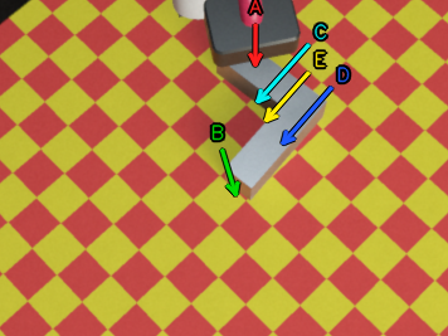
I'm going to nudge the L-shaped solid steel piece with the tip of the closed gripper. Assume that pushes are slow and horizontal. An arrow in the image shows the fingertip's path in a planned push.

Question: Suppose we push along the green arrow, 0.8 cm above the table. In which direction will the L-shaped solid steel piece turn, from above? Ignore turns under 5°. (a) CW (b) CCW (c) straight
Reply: b

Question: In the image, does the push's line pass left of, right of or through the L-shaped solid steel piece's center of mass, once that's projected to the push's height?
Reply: Left of it

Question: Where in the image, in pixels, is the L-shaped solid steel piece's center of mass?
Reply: (268, 114)

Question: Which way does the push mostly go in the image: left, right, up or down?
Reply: down
